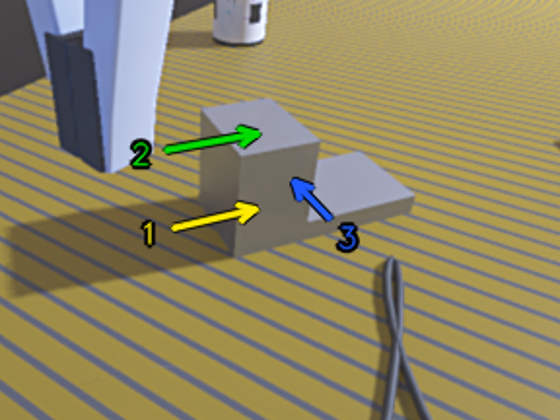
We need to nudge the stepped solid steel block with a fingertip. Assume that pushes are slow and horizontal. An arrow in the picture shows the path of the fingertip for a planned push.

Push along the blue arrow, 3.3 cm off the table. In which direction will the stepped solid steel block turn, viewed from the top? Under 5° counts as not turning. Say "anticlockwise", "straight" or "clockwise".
straight
